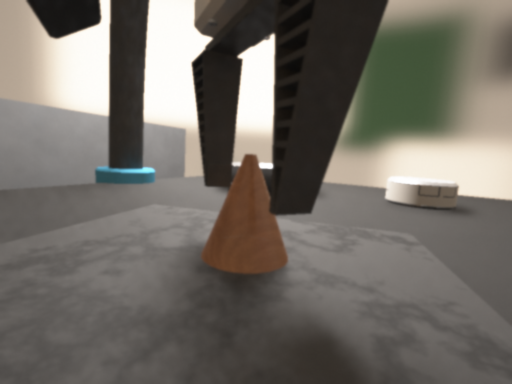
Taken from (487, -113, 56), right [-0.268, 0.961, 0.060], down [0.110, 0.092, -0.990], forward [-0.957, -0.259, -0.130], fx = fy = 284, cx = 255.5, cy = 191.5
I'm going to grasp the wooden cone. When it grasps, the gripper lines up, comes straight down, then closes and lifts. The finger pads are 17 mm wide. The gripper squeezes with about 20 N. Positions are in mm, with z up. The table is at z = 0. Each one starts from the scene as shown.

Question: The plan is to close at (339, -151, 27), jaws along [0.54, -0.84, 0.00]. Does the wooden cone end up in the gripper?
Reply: Yes

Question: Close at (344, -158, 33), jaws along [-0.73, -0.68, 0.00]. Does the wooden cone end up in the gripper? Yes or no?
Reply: Yes

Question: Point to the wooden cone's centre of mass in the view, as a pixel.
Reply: (246, 227)
